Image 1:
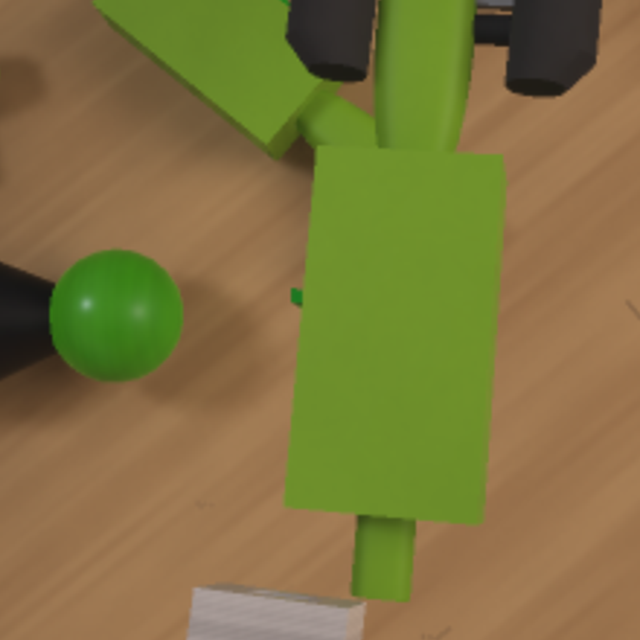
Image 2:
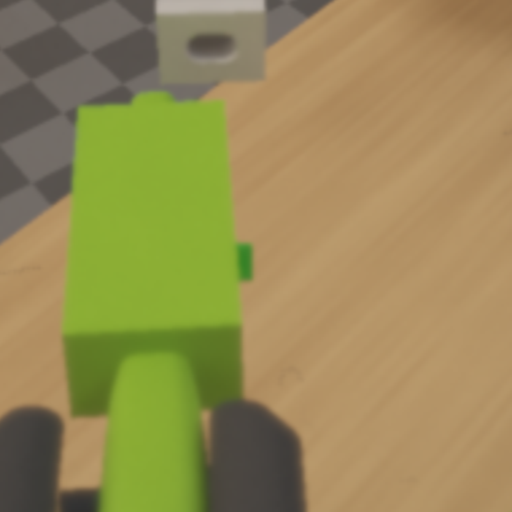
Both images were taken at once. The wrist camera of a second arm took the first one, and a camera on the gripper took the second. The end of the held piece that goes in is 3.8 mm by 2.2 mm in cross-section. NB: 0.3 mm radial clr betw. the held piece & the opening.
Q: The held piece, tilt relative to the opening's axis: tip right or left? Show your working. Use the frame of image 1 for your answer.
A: Tip at (380, 598)
30 mm back along its center line: (417, 129)
If it were straight, that would be at (433, 133)
The difference has a component of 16.5 px left
At about 15.17 px/mm, that's 16.5 / 15.17 = 1.1 mm
Its tail end leans asin(1.1 / 30) = 2° that way, so its tip points right
=> right
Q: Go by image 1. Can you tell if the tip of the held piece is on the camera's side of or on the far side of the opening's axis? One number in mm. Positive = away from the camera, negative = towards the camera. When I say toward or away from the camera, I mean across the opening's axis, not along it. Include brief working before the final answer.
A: Image 1: tip at (380, 598), opening at (283, 595)
Image 2: tip at (153, 101), opening at (211, 48)
Let g be the gap along the axis, d the offset away from image 1's camera, and s the offset to the right in image 1
s ≈ 5.8 mm
In image 1 it looks 0.5 mm out along the axis: 1.0 g + 0.07 d = 0.5
In image 2 it looks 4.4 mm out along the axis: 0.62 g + 0.77 d + 0.12 s = 4.4
Solving: g = 0.2 mm, d = 4.7 mm
=> +4.7
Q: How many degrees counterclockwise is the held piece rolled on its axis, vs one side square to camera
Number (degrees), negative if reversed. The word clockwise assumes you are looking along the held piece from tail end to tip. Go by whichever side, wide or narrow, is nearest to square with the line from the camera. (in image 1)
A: -7
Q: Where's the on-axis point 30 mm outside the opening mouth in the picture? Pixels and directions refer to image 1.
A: (345, 106)
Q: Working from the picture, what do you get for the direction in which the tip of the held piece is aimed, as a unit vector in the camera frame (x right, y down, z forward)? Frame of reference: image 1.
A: [-0.09, 0.98, -0.17]
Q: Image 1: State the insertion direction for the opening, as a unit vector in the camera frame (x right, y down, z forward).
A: [-0.12, 0.97, -0.19]
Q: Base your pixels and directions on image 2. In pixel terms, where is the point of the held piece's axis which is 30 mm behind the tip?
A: (155, 402)
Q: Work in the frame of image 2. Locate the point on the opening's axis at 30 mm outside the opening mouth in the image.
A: (216, 348)
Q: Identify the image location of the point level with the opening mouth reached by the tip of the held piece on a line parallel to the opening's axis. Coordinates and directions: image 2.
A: (153, 100)
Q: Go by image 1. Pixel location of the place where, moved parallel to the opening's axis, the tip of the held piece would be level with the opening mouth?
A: (379, 602)
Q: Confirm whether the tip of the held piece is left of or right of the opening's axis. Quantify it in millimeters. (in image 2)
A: left, 4.8 mm
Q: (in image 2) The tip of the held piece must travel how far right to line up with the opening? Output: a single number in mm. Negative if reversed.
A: +4.8
